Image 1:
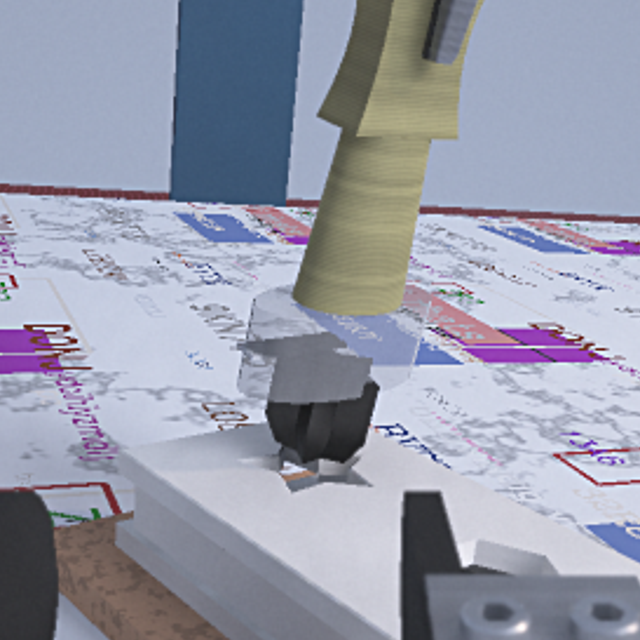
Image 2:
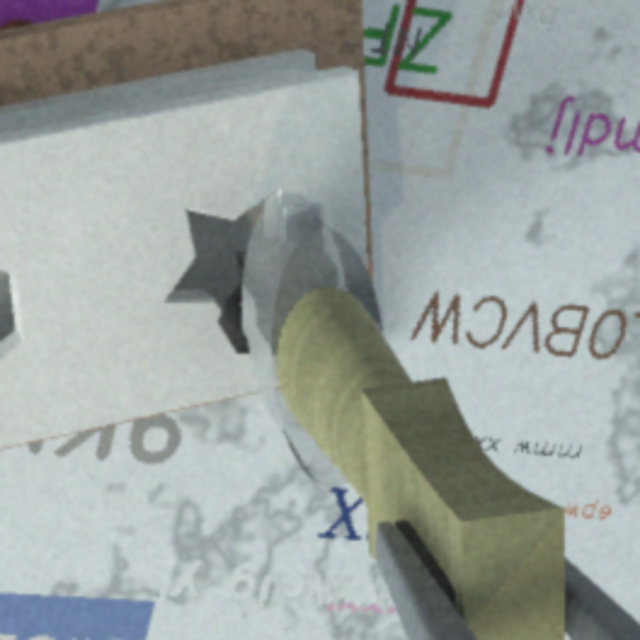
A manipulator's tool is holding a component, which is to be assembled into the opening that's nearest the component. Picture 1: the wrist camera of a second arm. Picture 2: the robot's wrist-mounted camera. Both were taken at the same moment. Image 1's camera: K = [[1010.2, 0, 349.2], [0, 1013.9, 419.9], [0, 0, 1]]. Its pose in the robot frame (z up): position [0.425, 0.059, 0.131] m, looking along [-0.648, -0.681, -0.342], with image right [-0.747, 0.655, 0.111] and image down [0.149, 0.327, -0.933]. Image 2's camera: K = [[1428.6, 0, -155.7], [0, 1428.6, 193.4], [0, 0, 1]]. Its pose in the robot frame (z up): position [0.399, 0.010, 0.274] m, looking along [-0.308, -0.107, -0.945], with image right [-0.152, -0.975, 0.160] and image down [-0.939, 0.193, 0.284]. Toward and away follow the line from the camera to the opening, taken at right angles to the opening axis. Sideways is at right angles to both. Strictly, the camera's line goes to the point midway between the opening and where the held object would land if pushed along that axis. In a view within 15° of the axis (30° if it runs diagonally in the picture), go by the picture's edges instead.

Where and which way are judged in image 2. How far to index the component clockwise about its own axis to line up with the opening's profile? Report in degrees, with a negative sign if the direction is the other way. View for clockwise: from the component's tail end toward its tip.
0.4

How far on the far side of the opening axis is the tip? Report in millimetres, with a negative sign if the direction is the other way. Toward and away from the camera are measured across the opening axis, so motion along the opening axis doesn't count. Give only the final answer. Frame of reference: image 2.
6

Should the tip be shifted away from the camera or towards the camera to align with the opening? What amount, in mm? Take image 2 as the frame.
6 mm towards

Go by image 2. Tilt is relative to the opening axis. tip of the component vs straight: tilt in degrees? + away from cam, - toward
+6.5°

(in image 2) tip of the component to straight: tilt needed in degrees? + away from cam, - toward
-6.5°

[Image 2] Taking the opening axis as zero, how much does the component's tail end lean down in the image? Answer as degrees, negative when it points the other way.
7.2

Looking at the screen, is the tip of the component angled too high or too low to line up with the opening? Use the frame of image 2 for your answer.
Too high
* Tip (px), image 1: (312, 447)
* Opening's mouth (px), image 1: (310, 465)
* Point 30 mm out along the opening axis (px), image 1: (326, 321)
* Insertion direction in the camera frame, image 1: [-0.11, 0.93, 0.34]
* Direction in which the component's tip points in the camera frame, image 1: [-0.22, 0.87, 0.45]
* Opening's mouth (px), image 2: (237, 262)
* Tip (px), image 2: (267, 280)
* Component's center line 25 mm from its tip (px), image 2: (311, 339)
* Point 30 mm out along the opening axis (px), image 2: (319, 325)
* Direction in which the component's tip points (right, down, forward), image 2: [0.00, -0.32, 0.95]
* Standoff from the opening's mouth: 1 mm
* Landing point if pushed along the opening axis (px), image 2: (264, 278)
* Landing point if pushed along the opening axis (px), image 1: (311, 453)
